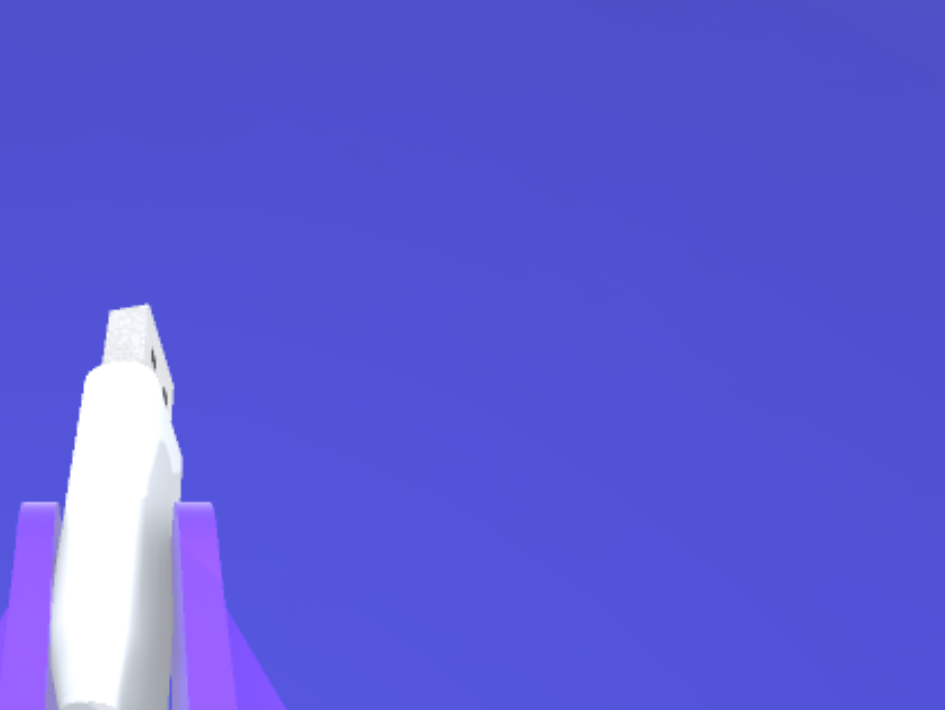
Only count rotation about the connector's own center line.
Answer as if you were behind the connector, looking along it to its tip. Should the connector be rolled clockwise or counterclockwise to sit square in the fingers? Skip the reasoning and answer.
Clockwise
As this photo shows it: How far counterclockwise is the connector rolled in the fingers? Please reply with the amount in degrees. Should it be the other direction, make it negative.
15
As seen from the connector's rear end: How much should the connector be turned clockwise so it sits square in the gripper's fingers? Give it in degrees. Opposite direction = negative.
15
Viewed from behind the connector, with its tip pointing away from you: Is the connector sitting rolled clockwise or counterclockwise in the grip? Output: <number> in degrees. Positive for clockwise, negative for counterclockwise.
-15
